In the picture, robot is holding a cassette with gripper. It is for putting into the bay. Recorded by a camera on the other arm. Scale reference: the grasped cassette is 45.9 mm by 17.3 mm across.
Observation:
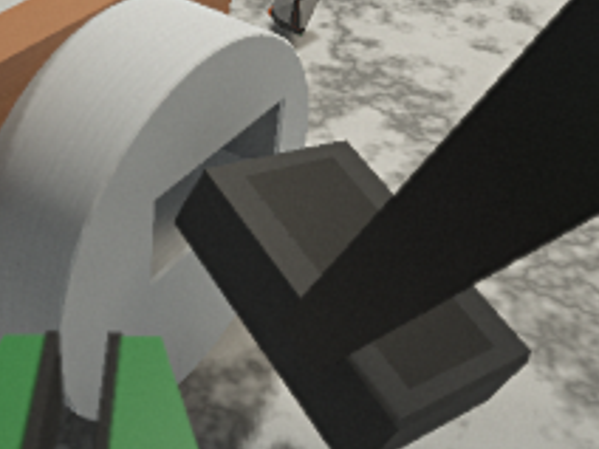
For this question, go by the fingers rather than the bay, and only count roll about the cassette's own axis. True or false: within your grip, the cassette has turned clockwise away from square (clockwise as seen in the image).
False
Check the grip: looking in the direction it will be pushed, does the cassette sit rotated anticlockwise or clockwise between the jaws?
It sits rotated anticlockwise between the jaws.
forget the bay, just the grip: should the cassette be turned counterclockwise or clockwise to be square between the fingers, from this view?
clockwise
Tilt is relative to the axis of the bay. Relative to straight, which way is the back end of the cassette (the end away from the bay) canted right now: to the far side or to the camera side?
Camera side
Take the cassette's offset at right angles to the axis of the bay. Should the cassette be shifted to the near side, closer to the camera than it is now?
No
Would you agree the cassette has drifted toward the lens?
Yes
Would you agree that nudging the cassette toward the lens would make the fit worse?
Yes
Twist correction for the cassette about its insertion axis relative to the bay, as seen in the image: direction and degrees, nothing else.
counterclockwise 11.3°
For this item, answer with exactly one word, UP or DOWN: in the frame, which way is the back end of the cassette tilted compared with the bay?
DOWN
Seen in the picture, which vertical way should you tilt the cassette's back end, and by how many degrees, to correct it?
Up, 24.3°
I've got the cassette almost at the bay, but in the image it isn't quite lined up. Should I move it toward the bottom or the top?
bottom
